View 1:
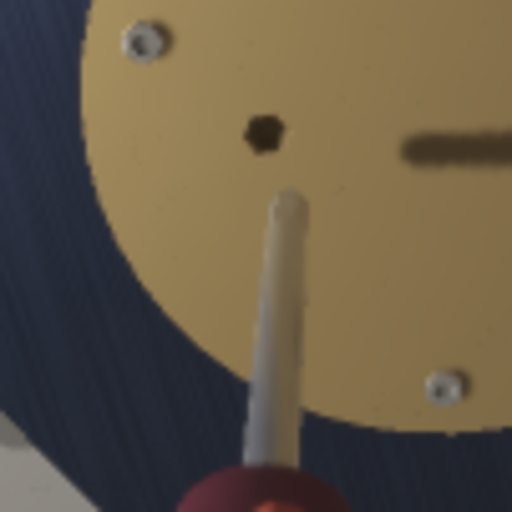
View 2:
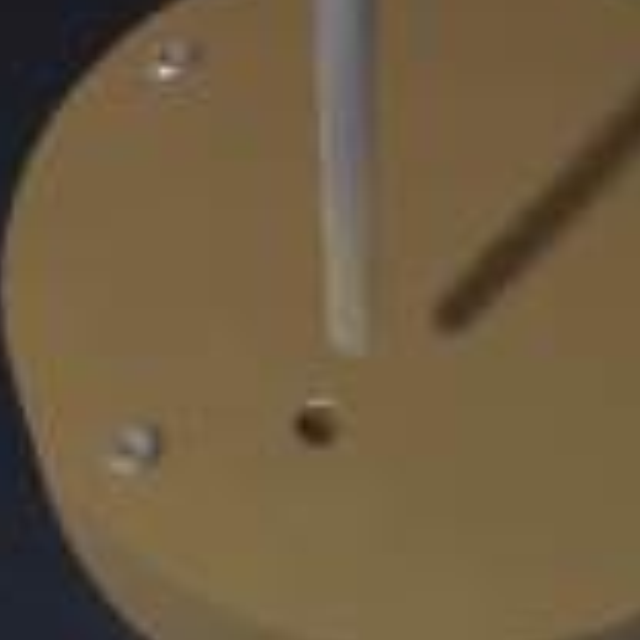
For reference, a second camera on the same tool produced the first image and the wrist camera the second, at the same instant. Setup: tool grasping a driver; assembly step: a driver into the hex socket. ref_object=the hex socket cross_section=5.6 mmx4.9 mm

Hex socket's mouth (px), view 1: (267, 134)
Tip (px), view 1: (289, 204)
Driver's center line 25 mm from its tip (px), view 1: (283, 291)
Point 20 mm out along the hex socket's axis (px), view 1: (269, 183)
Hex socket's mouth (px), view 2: (318, 423)
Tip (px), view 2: (353, 335)
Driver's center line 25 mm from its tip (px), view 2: (351, 208)
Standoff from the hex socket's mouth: 18.8 mm
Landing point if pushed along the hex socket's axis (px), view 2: (354, 424)
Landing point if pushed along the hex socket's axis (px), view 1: (285, 156)
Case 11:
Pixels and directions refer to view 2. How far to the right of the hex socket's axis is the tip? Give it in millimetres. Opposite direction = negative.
4.0
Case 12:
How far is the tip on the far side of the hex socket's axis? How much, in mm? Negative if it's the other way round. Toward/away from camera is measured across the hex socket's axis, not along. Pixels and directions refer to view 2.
-0.3
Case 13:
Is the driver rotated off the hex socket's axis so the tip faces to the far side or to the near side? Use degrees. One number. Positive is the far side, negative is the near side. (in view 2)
4
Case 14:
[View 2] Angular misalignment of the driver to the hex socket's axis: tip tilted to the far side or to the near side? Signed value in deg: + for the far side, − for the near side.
4
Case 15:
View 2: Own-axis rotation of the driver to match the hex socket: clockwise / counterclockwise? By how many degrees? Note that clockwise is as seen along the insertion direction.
Hard to tell from this view: somewhere between 16° clockwise and 17° counterclockwise. A closer look or another angle would help.
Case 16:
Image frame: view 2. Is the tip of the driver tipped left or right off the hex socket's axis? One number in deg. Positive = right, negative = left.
0
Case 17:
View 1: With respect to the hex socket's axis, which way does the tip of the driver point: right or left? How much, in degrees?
3° right
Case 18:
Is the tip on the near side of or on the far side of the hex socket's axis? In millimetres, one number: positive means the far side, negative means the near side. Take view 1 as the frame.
3.3
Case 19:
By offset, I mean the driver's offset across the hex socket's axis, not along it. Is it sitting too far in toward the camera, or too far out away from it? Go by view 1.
Too far out away from it
